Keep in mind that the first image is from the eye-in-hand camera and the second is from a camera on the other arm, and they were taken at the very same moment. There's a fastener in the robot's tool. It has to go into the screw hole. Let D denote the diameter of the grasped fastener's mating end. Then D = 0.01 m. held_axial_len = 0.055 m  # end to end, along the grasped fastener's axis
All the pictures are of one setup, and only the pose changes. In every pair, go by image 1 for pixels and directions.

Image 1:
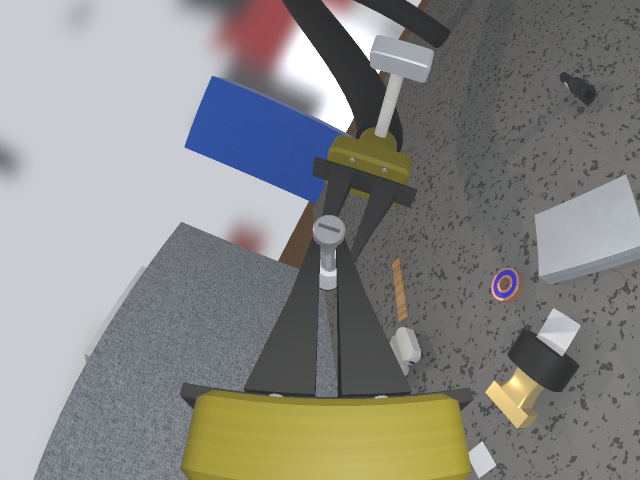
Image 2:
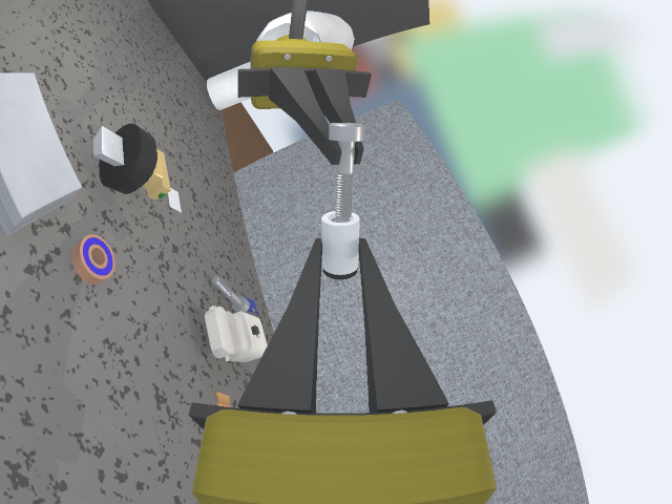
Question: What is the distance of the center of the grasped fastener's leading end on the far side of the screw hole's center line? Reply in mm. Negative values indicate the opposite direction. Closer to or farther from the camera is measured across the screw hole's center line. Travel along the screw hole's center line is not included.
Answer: -1.0

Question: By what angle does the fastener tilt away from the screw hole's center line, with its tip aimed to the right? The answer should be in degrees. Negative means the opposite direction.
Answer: 1.8

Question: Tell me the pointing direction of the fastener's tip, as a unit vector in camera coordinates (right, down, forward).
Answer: [0.00, 0.44, 0.90]

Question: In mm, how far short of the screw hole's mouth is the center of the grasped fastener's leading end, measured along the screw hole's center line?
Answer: 0.3 mm

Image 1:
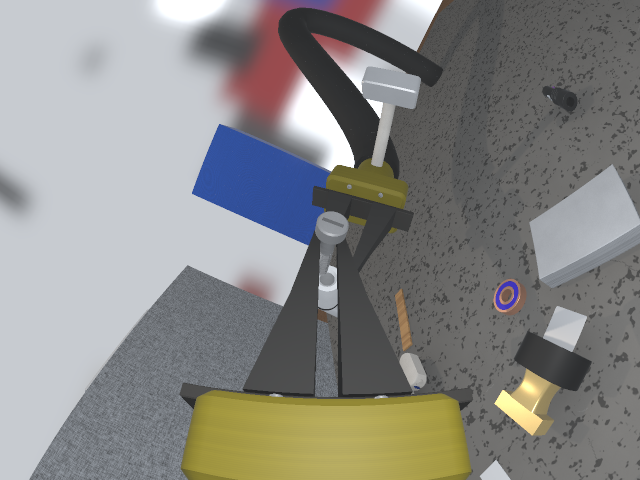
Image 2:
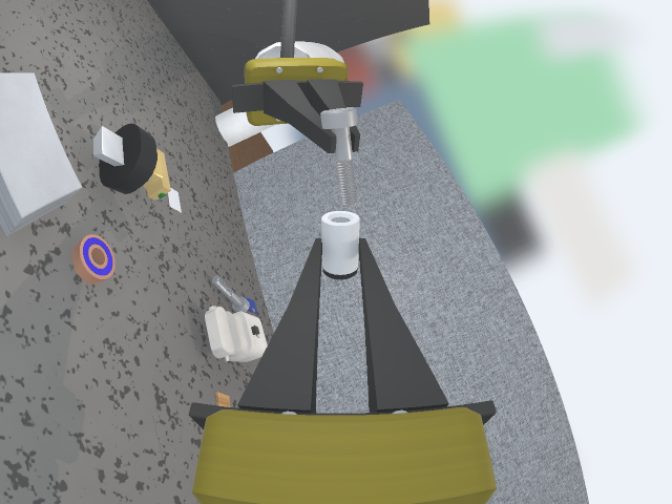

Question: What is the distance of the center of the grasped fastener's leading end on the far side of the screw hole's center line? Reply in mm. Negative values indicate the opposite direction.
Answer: 1.3

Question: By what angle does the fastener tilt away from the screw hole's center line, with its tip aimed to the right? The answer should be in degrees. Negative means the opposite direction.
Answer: -7.3

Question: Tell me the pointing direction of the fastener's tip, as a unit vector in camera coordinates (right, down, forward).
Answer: [-0.13, 0.59, 0.80]

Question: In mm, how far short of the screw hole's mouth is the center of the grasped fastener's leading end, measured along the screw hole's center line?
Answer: 8.7 mm

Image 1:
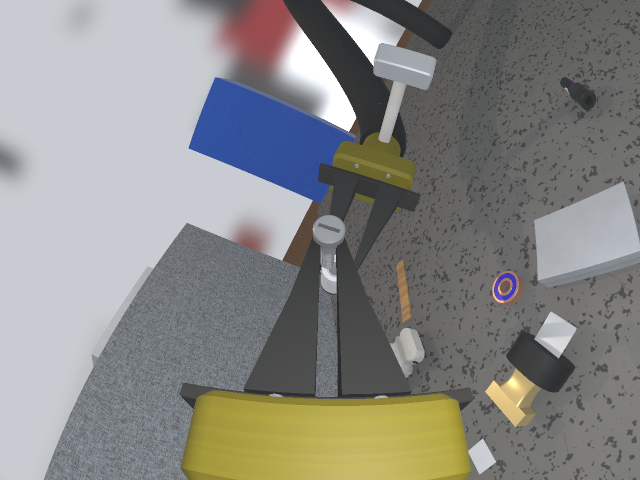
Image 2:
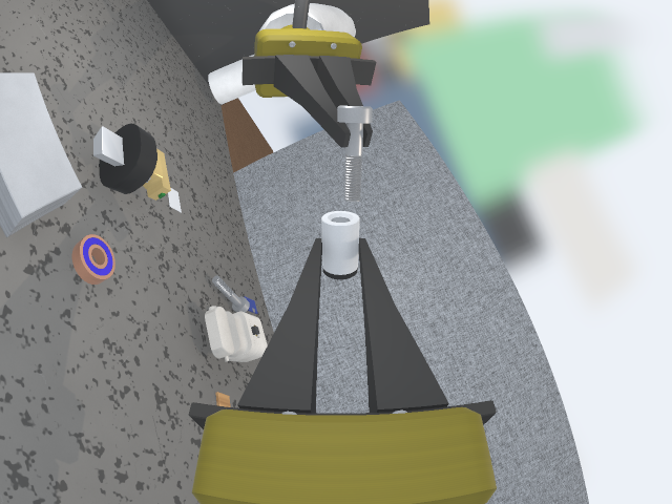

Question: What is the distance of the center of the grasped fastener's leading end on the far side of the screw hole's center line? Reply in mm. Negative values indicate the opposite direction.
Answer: -1.3

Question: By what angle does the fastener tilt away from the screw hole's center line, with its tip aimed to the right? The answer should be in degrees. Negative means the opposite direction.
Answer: 0.9

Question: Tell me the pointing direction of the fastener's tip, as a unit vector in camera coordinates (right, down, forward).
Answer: [0.00, 0.44, 0.90]

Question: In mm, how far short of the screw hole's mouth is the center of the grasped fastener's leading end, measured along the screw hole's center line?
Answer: 10.2 mm

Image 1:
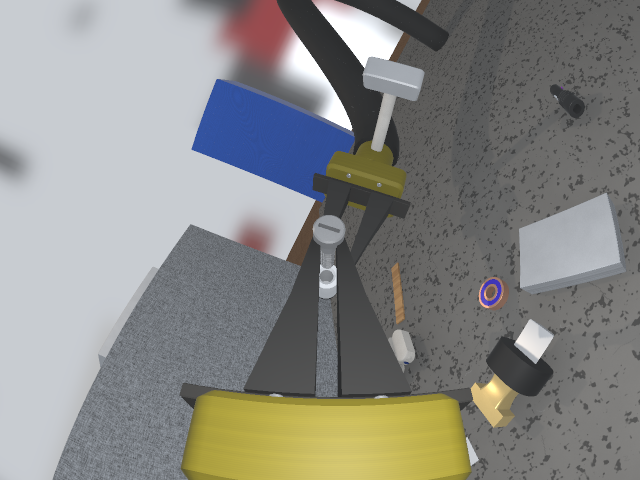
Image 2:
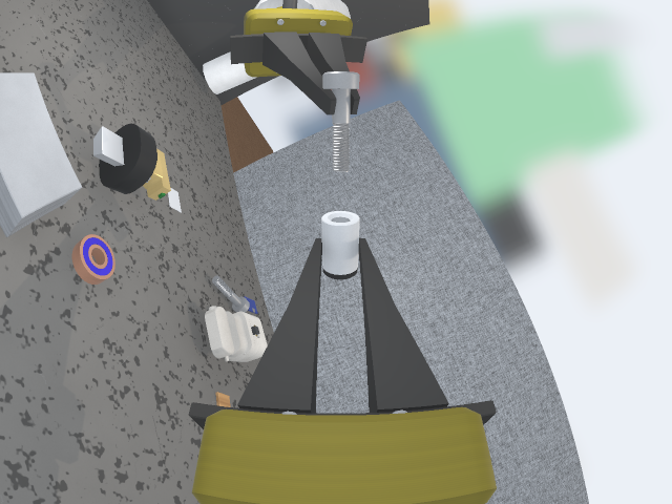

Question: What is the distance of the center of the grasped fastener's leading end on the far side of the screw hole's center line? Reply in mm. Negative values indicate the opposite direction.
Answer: 0.0

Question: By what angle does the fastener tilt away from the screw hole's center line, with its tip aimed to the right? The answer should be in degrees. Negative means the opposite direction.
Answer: 0.0

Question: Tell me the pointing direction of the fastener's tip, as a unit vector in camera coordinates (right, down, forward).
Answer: [0.00, 0.44, 0.90]

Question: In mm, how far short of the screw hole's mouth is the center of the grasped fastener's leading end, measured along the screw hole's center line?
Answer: 28.6 mm
